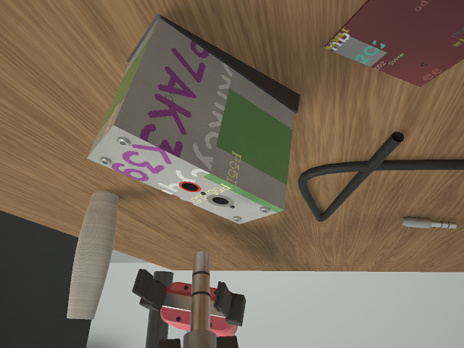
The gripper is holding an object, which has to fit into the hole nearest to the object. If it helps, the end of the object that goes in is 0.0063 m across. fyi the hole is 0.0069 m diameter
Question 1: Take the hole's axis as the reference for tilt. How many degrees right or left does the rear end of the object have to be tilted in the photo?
10° left.
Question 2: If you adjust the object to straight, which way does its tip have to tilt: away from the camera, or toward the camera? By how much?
Toward the camera, 19 degrees
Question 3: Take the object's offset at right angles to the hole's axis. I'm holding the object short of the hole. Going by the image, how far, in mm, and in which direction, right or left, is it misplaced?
3.1 mm, left
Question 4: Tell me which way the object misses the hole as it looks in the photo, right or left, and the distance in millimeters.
Left, 3.1 millimeters
